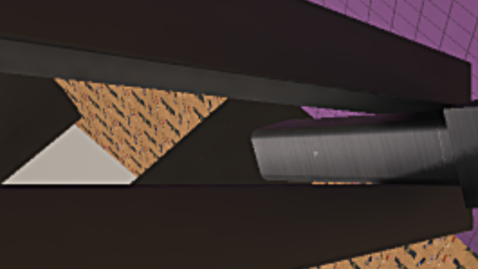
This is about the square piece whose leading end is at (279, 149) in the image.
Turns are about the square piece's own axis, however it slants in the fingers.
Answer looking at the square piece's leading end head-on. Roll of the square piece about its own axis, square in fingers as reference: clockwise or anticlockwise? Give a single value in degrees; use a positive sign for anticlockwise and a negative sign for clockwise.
-16

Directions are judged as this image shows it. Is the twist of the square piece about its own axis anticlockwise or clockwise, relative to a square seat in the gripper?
anticlockwise

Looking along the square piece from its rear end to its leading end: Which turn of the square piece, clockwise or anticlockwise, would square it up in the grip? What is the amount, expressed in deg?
clockwise, 16°
